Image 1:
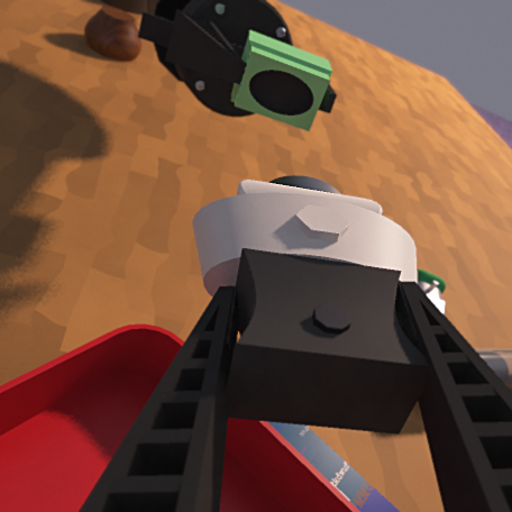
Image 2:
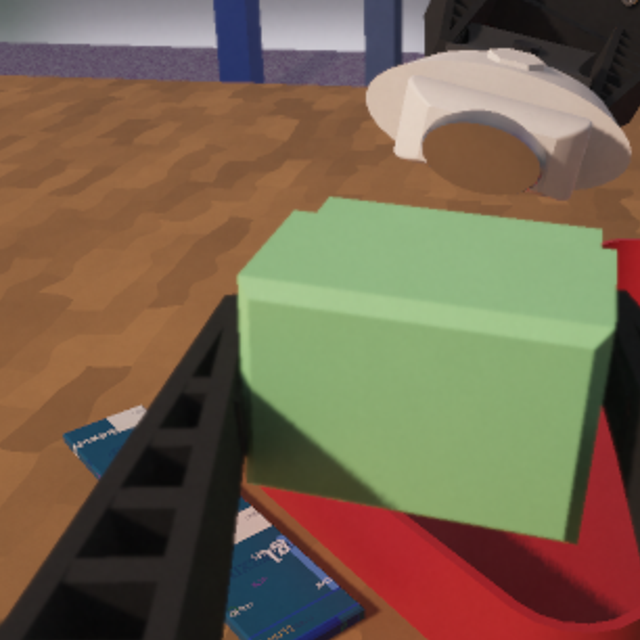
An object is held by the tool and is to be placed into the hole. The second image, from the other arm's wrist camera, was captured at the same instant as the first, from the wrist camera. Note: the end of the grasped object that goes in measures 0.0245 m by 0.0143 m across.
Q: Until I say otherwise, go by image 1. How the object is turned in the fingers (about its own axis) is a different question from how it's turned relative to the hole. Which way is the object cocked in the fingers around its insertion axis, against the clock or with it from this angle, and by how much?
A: With the clock, 13°

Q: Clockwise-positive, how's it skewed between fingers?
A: +13°

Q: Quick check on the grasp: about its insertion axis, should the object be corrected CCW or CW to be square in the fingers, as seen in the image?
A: CCW

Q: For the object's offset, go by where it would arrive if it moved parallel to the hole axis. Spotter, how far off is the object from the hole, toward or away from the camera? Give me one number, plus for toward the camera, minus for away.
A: -8.2 mm

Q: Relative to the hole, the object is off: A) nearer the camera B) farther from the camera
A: B

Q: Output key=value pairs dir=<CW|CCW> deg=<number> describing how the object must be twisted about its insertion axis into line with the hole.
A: dir=CW deg=9

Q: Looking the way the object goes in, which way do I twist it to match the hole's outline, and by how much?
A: Clockwise, 9°

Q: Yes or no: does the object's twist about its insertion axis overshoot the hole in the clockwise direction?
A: No

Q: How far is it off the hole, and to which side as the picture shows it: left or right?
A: 2.9 mm to the right

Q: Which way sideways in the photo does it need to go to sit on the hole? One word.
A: left
